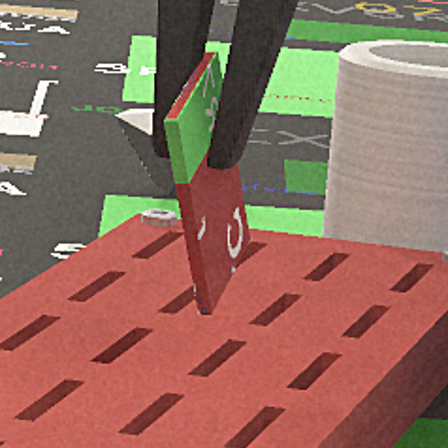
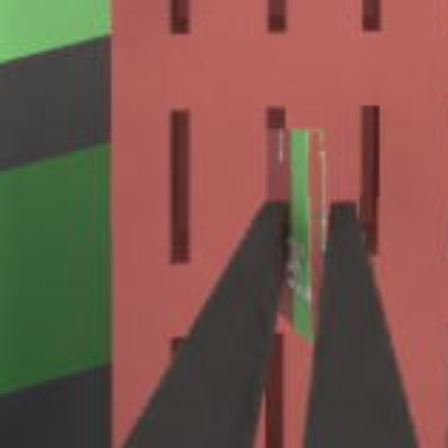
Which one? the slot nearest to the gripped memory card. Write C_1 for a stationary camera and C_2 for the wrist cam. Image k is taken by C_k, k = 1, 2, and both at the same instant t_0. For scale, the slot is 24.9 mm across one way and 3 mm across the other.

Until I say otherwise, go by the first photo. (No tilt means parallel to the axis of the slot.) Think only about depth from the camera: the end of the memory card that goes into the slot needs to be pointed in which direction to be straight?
Toward the camera
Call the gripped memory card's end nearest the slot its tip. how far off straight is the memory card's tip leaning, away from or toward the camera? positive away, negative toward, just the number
+15°
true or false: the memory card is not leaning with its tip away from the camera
false
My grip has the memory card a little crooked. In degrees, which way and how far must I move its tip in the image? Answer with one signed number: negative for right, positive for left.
14°
